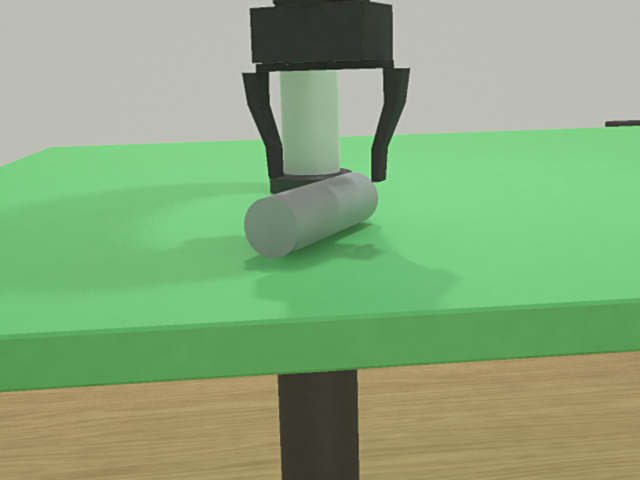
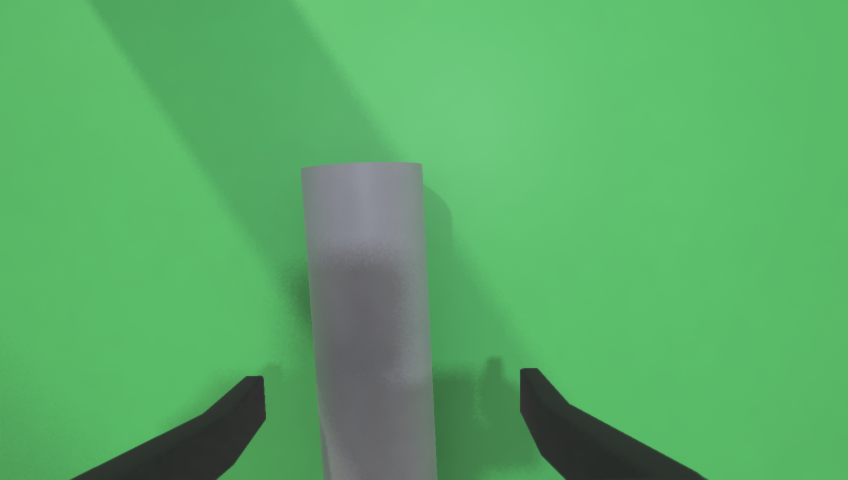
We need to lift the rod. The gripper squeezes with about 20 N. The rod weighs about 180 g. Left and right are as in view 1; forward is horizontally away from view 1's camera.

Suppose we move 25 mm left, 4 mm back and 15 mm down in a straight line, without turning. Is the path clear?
Yes
